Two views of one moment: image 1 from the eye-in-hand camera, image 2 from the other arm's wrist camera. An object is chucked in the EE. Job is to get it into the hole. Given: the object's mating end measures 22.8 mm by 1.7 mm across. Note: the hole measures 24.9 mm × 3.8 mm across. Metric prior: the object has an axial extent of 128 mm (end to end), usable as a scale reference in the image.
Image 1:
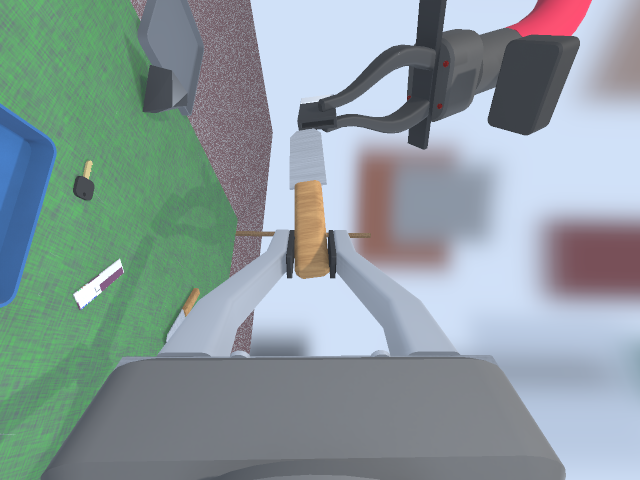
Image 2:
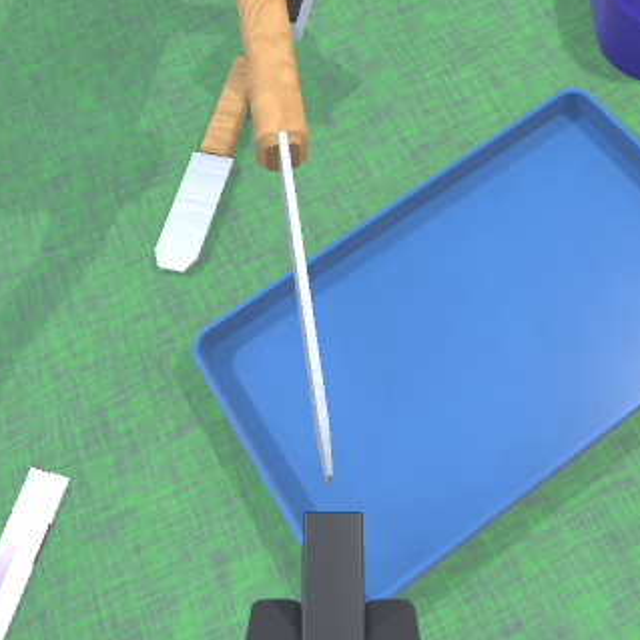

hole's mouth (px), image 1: (317, 123)
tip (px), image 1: (305, 130)
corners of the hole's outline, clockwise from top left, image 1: (300, 123), (333, 119), (333, 124), (301, 128)
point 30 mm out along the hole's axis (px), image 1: (316, 139)
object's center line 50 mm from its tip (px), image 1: (307, 171)
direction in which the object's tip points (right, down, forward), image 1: [-0.06, -0.76, 0.64]
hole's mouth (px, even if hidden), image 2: (333, 524)
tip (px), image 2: (329, 480)
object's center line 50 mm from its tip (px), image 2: (292, 222)
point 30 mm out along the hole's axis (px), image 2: (333, 344)
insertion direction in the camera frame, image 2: [0.00, 0.86, -0.52]
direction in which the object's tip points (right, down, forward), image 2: [0.15, 0.87, -0.47]
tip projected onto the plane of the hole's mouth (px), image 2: (329, 531)
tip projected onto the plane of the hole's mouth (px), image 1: (305, 126)
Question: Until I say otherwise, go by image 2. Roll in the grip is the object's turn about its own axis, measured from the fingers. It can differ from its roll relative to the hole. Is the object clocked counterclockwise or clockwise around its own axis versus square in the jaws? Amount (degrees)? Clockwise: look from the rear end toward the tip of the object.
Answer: counterclockwise, 10 degrees
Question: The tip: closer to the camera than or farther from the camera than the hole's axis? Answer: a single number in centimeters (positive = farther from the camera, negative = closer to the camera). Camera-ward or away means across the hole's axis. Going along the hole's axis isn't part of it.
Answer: 0.91
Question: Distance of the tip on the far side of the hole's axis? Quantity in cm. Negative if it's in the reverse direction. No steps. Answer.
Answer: 0.91
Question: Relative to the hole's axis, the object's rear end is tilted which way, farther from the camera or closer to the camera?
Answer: closer
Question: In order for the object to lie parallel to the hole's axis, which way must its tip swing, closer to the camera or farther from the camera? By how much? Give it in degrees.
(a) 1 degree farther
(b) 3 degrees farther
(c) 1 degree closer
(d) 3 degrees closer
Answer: d
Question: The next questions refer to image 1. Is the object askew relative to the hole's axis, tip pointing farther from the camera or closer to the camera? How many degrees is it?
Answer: closer, 8 degrees
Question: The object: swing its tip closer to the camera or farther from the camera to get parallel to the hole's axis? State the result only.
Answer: farther
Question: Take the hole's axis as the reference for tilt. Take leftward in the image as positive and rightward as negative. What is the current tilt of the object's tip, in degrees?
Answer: 4°
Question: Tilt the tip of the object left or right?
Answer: Right
